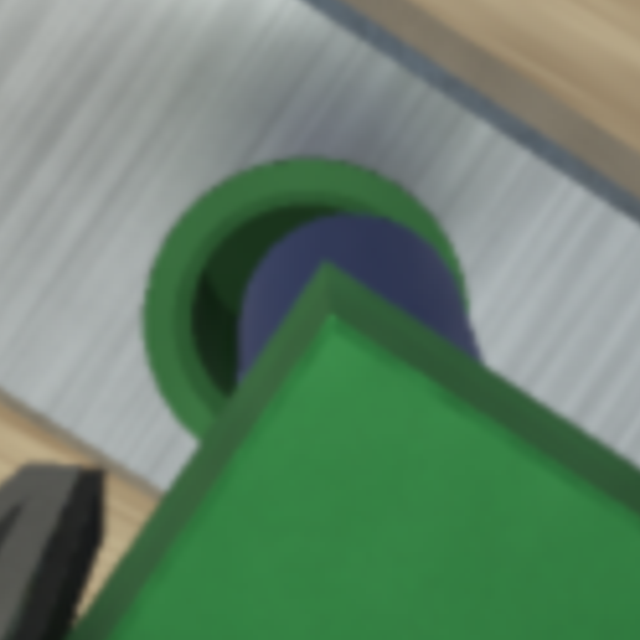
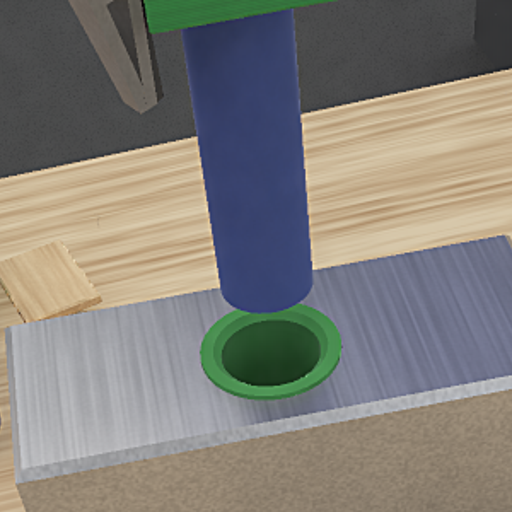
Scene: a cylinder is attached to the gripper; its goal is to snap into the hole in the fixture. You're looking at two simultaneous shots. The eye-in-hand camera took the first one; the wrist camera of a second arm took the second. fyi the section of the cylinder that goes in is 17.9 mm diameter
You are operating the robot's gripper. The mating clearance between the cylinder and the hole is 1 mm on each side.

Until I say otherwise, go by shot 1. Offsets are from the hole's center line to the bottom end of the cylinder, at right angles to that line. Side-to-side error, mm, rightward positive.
3.8 mm

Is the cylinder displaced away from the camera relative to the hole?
No
